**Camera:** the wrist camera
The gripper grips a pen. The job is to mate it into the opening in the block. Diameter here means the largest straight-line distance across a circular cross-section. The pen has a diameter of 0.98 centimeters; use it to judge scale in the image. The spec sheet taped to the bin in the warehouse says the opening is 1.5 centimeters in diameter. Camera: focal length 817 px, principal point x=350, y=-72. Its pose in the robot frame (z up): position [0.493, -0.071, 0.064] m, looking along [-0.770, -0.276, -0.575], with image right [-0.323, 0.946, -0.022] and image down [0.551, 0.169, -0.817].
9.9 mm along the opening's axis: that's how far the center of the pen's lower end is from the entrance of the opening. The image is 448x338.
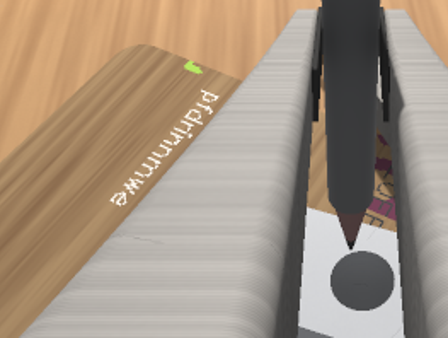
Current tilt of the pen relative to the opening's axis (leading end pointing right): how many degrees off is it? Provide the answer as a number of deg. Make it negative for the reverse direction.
-1
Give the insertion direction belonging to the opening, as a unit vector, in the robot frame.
[0.00, 0.00, -1.00]
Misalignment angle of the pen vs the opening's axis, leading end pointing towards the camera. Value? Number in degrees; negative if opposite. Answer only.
-4
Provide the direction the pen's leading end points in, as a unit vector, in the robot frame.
[-0.07, -0.05, -1.00]
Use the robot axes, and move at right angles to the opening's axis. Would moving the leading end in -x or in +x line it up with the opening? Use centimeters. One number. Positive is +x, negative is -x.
0.1
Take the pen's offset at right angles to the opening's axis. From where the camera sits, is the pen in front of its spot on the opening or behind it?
behind
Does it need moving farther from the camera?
No.
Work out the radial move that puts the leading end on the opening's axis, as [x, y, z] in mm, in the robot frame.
[0.9, 2.9, 0.0]
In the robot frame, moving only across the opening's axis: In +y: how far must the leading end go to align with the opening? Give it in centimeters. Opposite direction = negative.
0.3
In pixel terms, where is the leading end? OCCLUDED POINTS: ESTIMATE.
x=350, y=248
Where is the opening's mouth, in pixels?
x=362, y=280
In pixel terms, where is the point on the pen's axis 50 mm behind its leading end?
x=350, y=108
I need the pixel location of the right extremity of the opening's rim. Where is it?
x=394, y=278
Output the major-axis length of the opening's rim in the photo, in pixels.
64 px
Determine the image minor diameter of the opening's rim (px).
60 px
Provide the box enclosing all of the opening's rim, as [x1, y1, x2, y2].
[330, 251, 394, 310]
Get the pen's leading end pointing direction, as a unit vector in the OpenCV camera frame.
[0.00, 0.77, 0.64]
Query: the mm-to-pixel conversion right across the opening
4.3
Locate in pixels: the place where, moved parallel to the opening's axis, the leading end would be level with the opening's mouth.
x=351, y=273
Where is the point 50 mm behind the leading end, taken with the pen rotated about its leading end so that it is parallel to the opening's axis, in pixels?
x=345, y=92
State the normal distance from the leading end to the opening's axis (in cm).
0.3 cm
